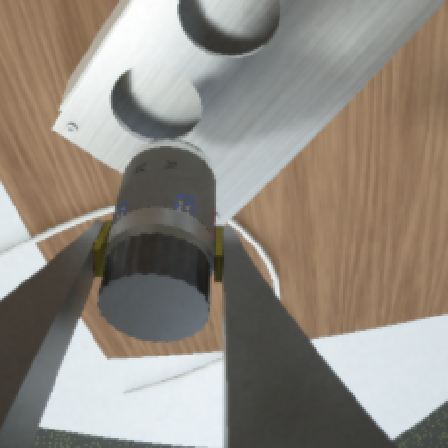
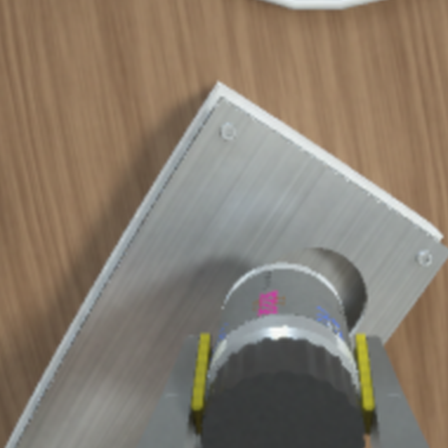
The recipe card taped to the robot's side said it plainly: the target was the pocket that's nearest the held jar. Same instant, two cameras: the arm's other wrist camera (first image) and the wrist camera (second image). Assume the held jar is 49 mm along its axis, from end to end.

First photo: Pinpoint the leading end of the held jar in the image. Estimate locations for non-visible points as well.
(170, 172)

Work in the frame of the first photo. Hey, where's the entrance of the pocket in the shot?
(155, 105)

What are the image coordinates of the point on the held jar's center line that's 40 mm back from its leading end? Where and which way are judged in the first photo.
(157, 280)

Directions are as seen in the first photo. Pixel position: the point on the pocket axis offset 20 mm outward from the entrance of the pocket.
(140, 141)

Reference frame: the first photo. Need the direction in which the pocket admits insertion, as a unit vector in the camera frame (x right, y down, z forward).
[0.11, -0.50, 0.86]

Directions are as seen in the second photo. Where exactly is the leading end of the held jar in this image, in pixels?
(282, 318)

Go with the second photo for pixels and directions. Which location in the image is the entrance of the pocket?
(310, 303)

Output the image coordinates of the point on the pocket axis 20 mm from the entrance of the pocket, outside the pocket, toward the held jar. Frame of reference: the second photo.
(322, 335)

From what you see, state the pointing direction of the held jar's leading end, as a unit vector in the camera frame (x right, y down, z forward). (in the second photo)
[0.00, -0.33, 0.94]

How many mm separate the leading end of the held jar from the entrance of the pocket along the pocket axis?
24.4 mm

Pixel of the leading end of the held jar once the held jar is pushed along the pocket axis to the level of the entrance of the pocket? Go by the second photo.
(273, 279)

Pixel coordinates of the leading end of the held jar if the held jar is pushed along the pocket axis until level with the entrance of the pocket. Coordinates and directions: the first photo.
(184, 125)

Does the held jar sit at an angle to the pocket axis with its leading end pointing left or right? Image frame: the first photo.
Left

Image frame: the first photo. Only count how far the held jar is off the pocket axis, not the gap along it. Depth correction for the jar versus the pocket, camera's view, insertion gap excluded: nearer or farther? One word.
nearer

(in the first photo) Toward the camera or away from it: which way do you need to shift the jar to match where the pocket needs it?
Toward
